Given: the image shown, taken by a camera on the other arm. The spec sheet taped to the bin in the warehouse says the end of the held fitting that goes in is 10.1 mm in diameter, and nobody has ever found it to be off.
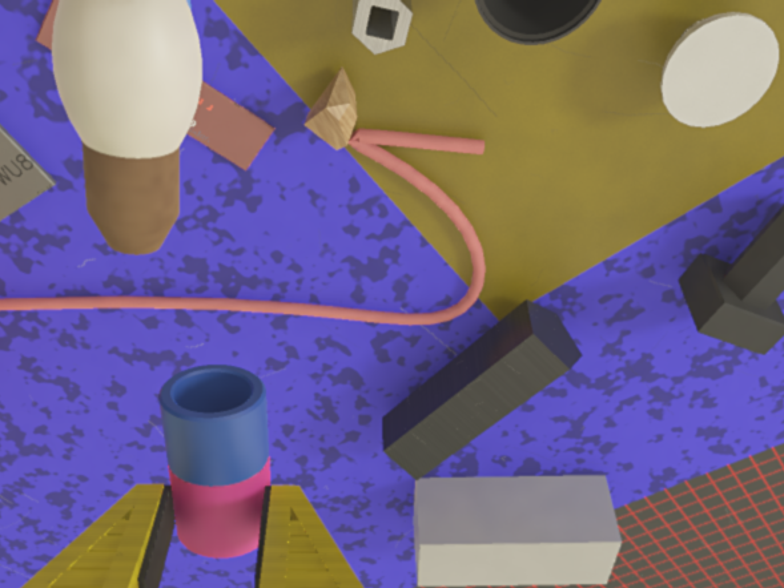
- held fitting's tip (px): (134, 242)
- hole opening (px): (212, 389)
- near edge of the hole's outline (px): (215, 411)
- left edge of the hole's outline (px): (172, 393)
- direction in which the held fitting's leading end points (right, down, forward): [-0.13, 0.75, 0.65]
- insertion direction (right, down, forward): [-0.02, 0.79, 0.62]
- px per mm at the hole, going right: 7.7
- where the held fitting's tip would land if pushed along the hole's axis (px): (156, 399)
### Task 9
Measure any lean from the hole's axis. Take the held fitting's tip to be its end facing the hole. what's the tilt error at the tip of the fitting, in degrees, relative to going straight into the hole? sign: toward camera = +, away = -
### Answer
-4°
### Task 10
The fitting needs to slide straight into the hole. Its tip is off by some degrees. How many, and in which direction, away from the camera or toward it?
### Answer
4 degrees, away from the camera.
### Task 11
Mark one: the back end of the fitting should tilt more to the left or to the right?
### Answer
left
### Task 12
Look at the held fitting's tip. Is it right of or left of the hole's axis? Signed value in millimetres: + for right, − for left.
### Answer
-7.3
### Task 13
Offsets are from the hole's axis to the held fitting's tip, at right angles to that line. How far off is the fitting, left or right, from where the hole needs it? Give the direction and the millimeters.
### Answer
7.3 mm left
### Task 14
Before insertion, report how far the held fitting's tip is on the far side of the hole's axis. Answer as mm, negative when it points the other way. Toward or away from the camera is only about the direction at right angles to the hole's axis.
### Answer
-1.2
